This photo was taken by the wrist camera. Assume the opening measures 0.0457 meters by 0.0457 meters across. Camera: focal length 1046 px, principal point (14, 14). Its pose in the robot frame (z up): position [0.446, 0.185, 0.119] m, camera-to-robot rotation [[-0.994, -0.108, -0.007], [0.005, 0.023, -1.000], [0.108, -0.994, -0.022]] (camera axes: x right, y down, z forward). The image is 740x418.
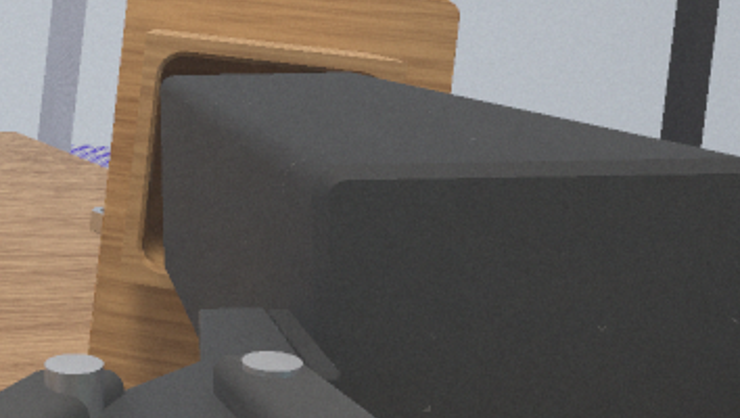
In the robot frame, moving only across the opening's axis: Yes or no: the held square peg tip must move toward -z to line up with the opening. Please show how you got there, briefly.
Move to the right ≈ 0.0 mm, along [-0.98, 0.17, 0.11]
Move toward the bottom of the picture ≈ 0.8 mm, along [-0.11, 0.02, -0.99]
z: 0.0 × 0.11 + 0.8 × -0.99 = -0.8 mm
Answer: Yes

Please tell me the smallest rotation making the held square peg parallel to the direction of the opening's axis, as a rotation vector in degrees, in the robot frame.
[-1, 0, -8]

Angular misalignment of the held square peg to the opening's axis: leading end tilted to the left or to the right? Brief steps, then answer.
Leading end at (261, 173)
50 mm back along its center line: (328, 224)
If it were straight, that would be at (283, 222)
The difference has a component of 45.3 px to the right
At about 6.52 px/mm, that's 45.3 / 6.52 = 6.9 mm
Its tail end leans asin(6.9 / 50) = 8° that way, so its leading end points to the left
Answer: Left

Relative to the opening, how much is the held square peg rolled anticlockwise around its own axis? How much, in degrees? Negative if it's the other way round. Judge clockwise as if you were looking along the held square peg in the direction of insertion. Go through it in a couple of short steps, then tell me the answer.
Across its leading end, its midline runs from (259, 79) to (263, 267)
Matched to the opening, that would run from (272, 79) to (251, 267)
So it's rolled about 7° anticlockwise
Answer: 7

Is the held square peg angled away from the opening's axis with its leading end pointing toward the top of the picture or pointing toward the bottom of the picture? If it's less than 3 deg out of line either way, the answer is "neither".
neither

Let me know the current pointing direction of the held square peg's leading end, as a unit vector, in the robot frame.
[-0.03, -1.00, -0.01]

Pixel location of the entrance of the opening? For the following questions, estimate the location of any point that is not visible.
(260, 174)

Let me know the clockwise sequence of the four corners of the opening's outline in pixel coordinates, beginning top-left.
(163, 53), (385, 79), (360, 298), (139, 265)

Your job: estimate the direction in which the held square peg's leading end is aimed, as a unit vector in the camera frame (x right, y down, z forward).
[0.02, -0.01, 1.00]

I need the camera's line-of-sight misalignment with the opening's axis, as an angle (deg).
9 deg

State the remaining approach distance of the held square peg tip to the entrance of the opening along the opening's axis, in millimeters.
Can't tell exactly when looking along the axis: about 0 to 7 mm. A side view would settle it.

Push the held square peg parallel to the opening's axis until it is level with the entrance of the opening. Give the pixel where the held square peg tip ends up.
(260, 170)

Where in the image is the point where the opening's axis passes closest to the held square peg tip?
(261, 177)

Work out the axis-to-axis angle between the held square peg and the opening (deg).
8 deg
